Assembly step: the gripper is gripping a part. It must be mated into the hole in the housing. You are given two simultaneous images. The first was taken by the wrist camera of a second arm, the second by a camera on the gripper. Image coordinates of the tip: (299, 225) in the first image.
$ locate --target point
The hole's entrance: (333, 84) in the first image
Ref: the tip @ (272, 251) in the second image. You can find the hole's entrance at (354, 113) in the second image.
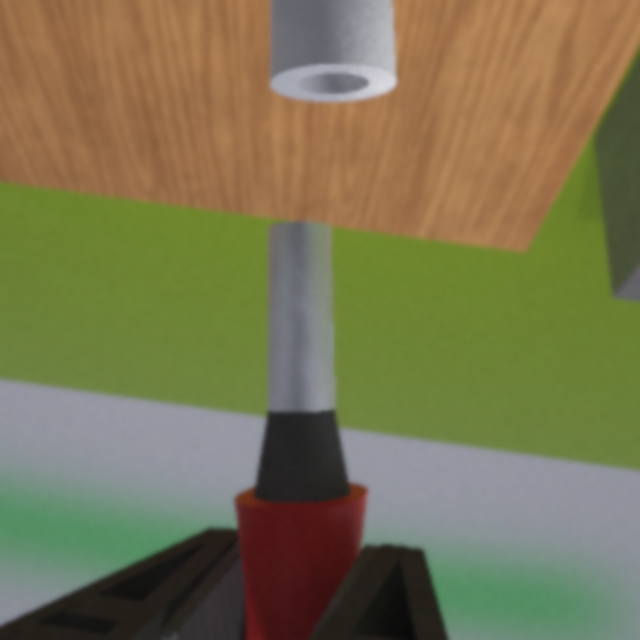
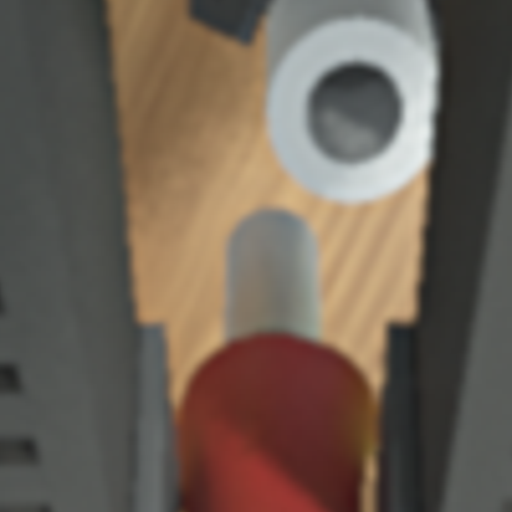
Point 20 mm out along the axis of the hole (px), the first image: (337, 273)
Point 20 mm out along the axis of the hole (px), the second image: (364, 227)
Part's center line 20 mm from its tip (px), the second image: (273, 388)
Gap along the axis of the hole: 14.3 mm
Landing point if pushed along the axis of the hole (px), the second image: (271, 170)
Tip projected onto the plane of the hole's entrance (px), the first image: (298, 101)

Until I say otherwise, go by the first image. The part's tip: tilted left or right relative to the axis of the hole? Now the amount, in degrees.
0 deg

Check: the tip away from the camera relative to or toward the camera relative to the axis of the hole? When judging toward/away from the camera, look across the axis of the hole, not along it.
Away

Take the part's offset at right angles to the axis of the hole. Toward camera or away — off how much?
6.7 mm away from the camera.

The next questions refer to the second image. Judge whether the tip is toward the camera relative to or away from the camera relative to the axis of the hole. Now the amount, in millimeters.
3.9 mm away
